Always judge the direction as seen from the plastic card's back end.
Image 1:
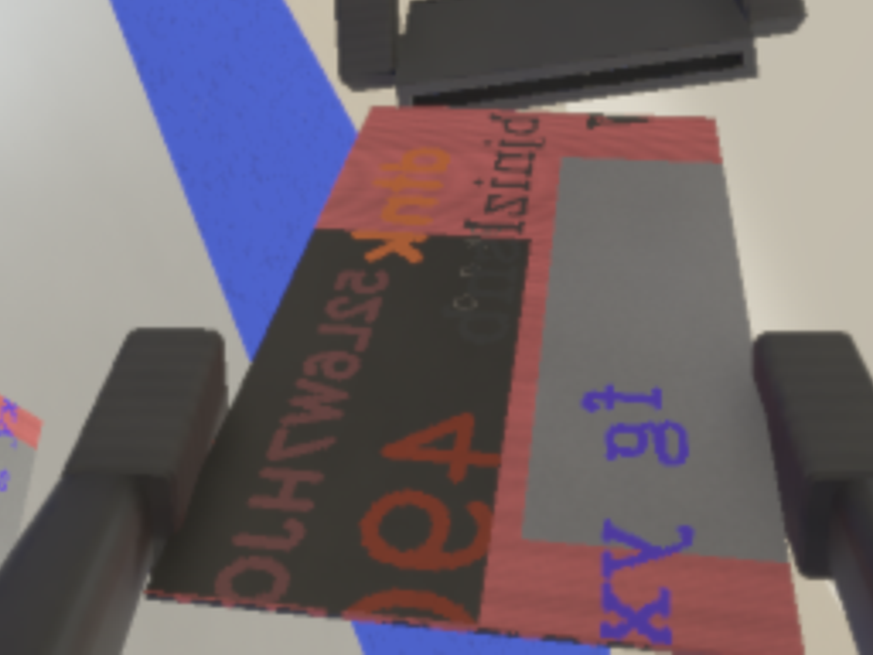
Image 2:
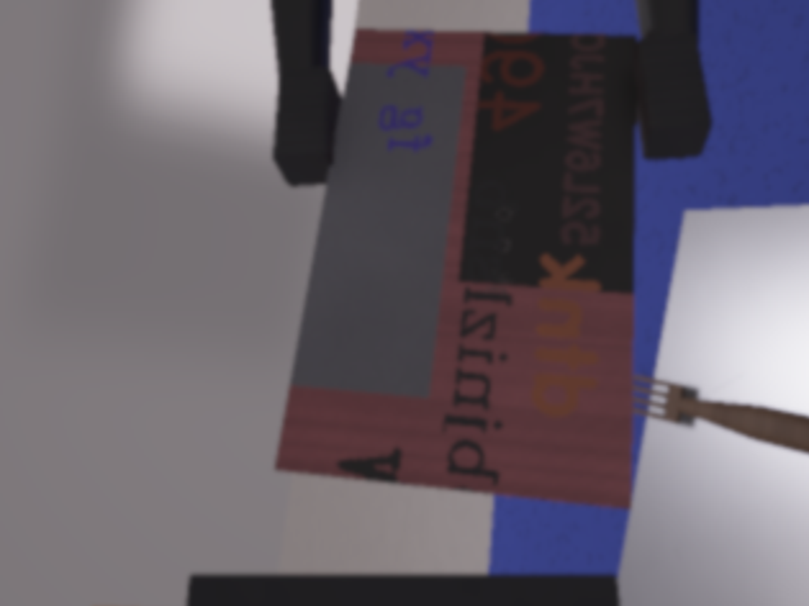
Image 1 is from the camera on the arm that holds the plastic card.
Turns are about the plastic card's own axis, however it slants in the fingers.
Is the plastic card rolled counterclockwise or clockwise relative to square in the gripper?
Counterclockwise
